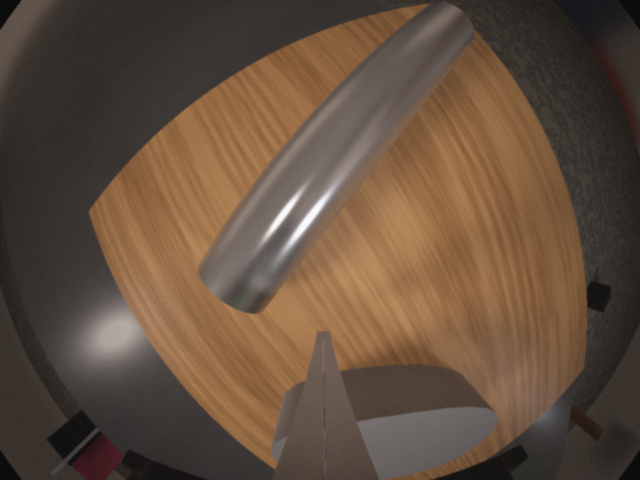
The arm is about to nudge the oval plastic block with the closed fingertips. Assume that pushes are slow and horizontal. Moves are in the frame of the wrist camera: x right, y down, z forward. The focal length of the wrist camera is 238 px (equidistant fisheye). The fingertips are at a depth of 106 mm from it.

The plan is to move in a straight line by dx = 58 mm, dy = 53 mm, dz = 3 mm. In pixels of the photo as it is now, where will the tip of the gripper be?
(420, 404)

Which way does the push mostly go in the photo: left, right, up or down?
right

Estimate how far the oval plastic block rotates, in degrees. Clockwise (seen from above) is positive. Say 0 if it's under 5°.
18
